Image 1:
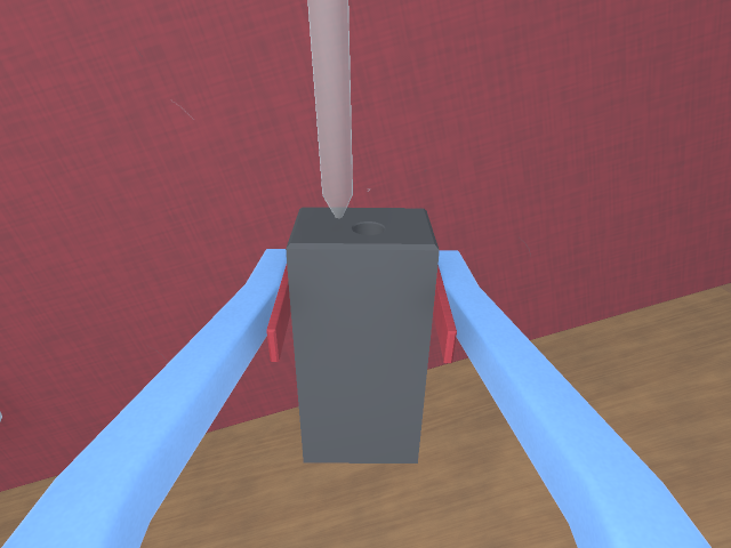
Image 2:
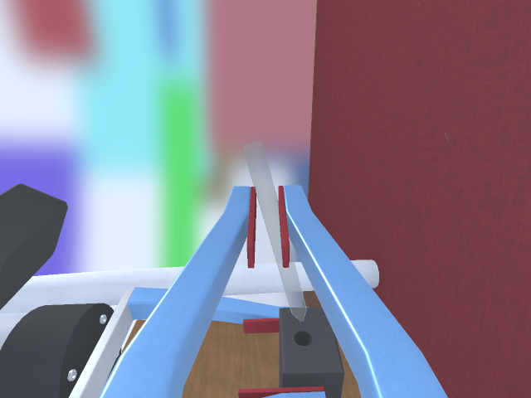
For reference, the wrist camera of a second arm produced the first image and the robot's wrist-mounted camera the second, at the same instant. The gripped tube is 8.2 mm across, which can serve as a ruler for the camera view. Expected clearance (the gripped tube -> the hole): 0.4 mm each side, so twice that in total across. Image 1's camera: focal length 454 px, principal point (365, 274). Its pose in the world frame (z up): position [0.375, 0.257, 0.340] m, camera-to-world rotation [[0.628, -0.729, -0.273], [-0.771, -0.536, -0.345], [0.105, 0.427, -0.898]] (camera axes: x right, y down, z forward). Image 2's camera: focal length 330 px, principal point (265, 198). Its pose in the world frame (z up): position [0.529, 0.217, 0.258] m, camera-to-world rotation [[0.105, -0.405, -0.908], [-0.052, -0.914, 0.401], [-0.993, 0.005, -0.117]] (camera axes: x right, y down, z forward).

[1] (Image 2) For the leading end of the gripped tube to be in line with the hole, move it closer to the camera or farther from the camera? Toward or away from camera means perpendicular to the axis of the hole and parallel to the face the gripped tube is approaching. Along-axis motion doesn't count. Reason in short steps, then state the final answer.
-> Image 2: tip at (301, 320), hole at (303, 337)
Image 1: tip at (338, 216), hole at (368, 228)
Let g be the gap along the axis, d the offset away from image 2's camera, and s the offset to the right in image 2
s ≈ -1.2 mm
In image 2 it looks 8.6 mm out along the axis: 0.64 g + 0.77 d = 8.6
In image 1 it looks 3.2 mm out along the axis: 0.92 g + 0.05 d + 0.4 s = 3.2
Solving: g = 3.6 mm, d = 8.2 mm
Final answer: closer

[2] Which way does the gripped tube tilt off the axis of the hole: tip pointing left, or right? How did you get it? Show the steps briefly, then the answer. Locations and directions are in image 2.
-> Tip at (301, 320)
50 mm back along its center line: (280, 243)
If it were straight, that would be at (305, 241)
The difference has a component of 24.9 px left
At about 2.19 px/mm, that's 24.9 / 2.19 = 11.4 mm
Its rear end leans asin(11.4 / 50) = 13° that way, so its tip points right
Final answer: right
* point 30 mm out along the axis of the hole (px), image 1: (370, 117)
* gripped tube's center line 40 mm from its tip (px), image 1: (331, 65)
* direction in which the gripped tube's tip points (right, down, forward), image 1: [0.00, 0.74, 0.68]
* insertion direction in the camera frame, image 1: [-0.01, 0.87, 0.49]
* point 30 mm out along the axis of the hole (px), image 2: (305, 293)
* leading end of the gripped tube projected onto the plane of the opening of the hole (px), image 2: (301, 324)
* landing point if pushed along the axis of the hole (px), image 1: (339, 227)
